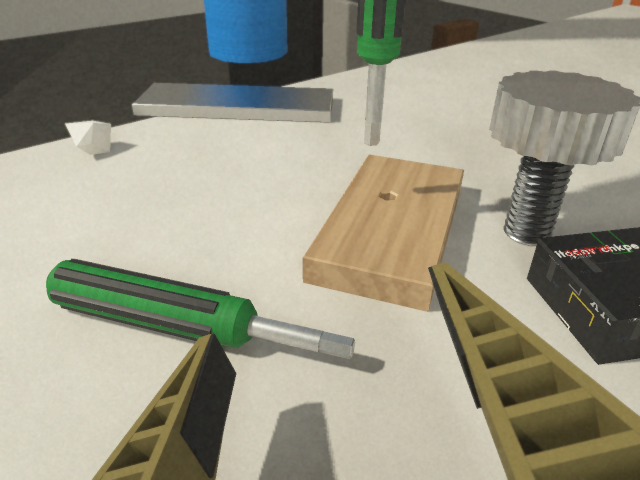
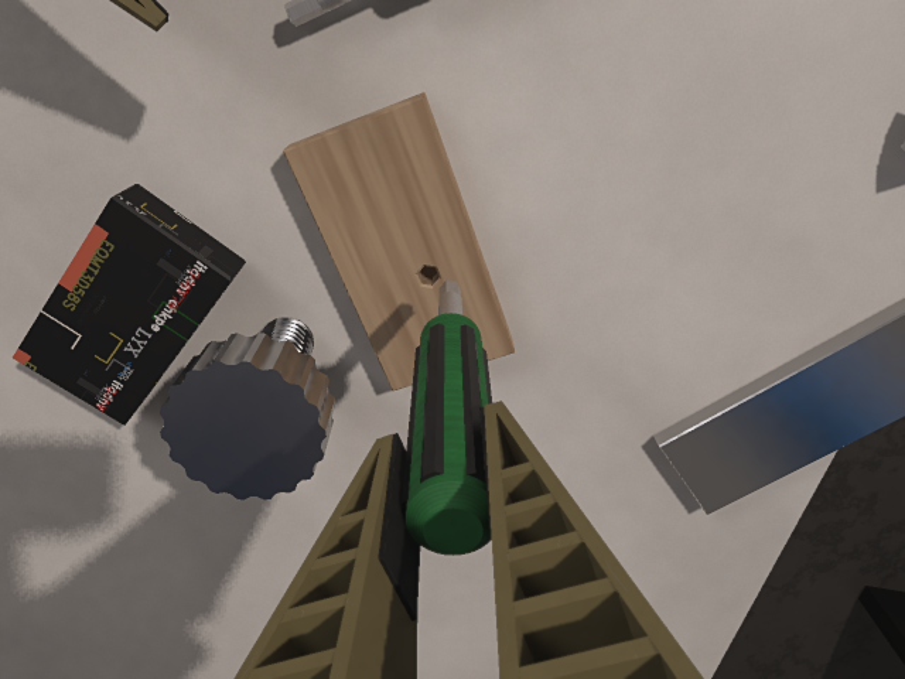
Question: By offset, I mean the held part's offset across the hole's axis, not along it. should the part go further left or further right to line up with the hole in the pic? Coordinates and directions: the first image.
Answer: further right
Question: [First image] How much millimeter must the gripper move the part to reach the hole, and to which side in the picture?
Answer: 8.7 mm to the right
